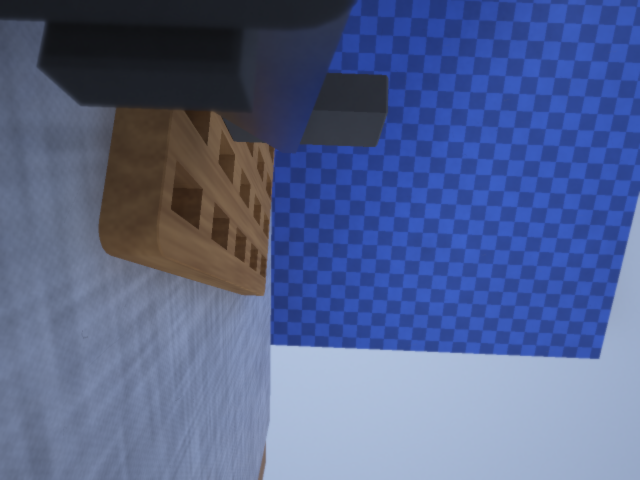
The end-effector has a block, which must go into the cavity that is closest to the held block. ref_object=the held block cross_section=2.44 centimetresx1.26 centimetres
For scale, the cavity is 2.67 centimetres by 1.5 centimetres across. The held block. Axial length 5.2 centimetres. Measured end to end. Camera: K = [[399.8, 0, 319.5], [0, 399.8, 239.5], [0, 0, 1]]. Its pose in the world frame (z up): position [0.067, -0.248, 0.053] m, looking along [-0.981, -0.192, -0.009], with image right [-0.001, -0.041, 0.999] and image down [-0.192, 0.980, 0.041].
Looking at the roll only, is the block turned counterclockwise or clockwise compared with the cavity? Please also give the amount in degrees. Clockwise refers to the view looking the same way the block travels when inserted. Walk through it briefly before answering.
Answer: Across its tip, its midline runs from (224, 123) to (227, 92)
Matched to the cavity, that would run from (224, 123) to (227, 92)
So it's rolled about 0°
Final answer: 0°
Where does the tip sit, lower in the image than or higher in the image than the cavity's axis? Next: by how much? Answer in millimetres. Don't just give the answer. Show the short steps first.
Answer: Tip at (226, 108), cavity at (198, 108)
Gap along the axis ≈ 9.6 mm
Pushed straight in, it lands at (197, 106)
Its miss has a component of 1.6 px up in the image
Scale that way ≈ 3.15 px/mm
Offset = 1.6 / 3.15 = 0.5 mm
Final answer: Higher, 0.5 mm
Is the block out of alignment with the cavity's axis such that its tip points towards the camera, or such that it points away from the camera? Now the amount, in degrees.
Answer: 0°
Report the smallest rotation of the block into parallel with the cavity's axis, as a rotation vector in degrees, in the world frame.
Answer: [0, 0, 0]
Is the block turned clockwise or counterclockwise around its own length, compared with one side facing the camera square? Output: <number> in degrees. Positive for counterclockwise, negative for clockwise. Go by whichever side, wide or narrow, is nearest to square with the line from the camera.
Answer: -29
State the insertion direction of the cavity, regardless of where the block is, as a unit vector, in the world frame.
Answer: [0.00, 0.00, -1.00]
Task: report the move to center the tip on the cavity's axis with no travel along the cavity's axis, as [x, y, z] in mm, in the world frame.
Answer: [-1.0, 0.0, 0.0]
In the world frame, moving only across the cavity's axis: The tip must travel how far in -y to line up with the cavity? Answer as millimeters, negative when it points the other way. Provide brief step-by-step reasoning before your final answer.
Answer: Move down in the image ≈ 0.5 mm, along [-0.48, 0.88, 0.00]
Move away from the camera ≈ 0.9 mm, along [-0.88, -0.48, 0.00]
y: 0.5 × 0.88 + 0.9 × -0.48 = 0.0 mm
Final answer: 0.0
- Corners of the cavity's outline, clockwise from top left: (187, 63), (211, 108), (207, 146), (182, 108)
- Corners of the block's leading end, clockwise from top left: (219, 71), (234, 110), (232, 139), (215, 105)
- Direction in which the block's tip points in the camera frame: [-1.00, -0.04, 0.01]
